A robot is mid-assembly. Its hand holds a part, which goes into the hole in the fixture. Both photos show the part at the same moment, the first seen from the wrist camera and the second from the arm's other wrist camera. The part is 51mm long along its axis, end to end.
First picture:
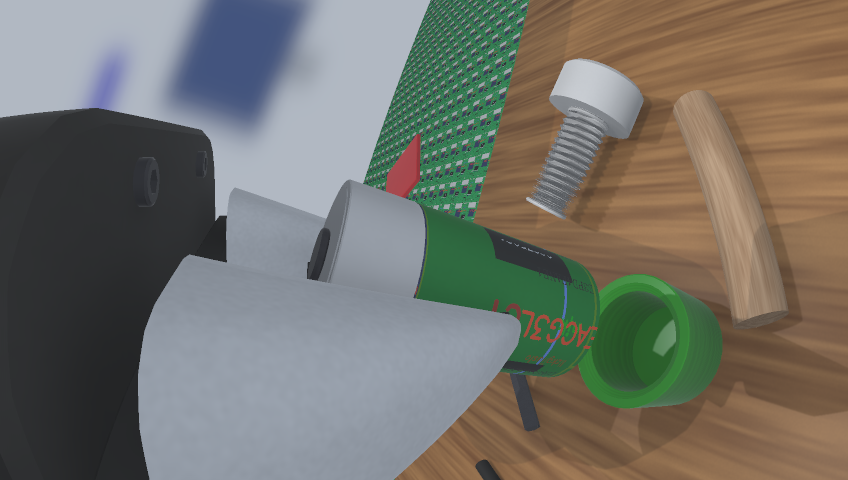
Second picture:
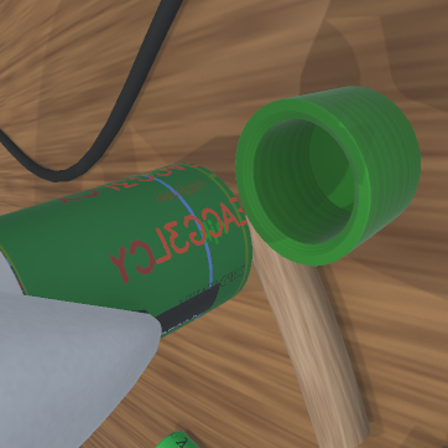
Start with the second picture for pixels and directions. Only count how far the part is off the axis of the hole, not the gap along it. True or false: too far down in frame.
True

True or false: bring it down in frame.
False

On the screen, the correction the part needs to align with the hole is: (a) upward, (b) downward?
(a) upward

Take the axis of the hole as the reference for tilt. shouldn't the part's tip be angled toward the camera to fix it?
yes

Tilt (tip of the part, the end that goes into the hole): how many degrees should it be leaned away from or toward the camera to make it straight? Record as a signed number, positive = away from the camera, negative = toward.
-3°

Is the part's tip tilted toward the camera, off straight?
No.
